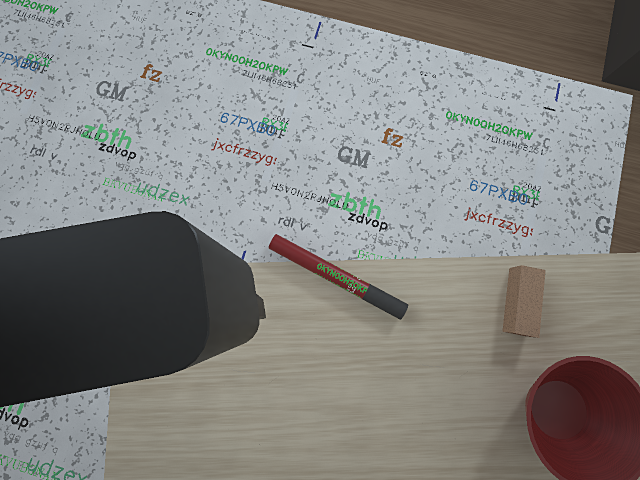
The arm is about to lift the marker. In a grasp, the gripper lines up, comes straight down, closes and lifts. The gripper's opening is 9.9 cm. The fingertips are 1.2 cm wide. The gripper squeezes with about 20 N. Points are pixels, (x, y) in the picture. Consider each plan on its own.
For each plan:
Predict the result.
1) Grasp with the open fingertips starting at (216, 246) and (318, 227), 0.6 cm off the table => It slips out as the fingers close.
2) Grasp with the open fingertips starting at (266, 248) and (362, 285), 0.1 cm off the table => A finger hits the marker on the way in.
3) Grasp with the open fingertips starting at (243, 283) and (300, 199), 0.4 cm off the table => It's held firmly, and lifts cleanly.
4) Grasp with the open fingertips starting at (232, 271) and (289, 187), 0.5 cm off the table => The fingers miss it, and close on air.
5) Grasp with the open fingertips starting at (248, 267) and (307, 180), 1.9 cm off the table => The fingers miss it, and close on air.
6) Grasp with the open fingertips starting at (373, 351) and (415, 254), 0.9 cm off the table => It's held firmly, and lifts cleanly.
